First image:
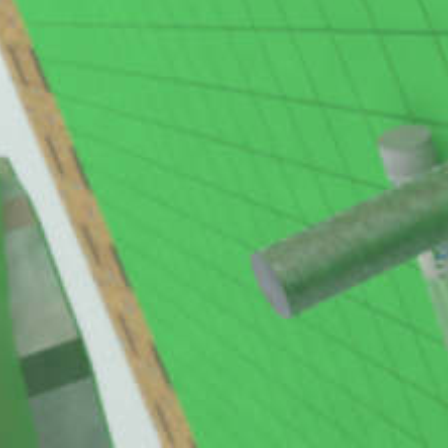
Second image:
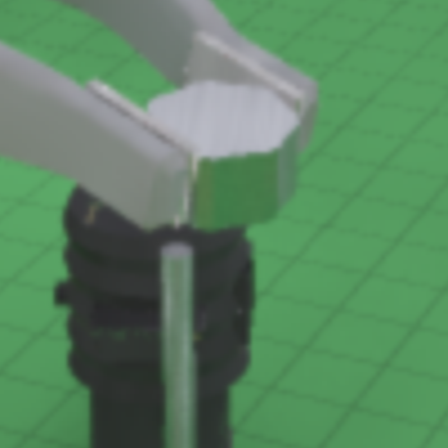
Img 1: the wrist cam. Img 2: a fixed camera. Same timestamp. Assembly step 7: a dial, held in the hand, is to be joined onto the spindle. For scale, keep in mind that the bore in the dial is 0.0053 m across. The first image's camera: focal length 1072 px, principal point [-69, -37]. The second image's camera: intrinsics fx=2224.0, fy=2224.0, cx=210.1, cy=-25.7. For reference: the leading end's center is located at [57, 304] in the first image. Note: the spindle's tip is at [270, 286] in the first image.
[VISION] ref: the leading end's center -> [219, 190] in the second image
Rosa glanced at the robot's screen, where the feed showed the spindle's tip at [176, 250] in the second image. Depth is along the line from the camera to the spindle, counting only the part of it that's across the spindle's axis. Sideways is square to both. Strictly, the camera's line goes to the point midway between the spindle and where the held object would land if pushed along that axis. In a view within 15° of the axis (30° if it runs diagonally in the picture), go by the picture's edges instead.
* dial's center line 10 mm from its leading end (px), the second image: [220, 136]
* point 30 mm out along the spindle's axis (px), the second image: [173, 83]
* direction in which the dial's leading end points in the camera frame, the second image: [-0.02, 0.90, 0.44]
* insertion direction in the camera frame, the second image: [0.01, 0.94, 0.35]
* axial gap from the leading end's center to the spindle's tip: 13.8 mm
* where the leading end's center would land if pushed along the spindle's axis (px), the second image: [220, 266]
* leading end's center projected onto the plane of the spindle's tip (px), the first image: [210, 233]
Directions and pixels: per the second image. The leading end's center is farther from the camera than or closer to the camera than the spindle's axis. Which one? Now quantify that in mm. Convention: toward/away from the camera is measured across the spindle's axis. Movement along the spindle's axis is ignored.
6.0 mm closer
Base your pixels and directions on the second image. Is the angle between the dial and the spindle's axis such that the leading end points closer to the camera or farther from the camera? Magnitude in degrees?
6° farther
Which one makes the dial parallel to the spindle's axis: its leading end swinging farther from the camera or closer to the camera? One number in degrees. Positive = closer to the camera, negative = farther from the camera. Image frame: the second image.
6
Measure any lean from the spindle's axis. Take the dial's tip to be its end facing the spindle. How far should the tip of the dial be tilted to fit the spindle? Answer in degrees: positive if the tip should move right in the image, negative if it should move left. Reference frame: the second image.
+2°
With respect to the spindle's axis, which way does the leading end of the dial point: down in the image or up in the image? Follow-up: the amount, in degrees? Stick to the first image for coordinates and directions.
5° down
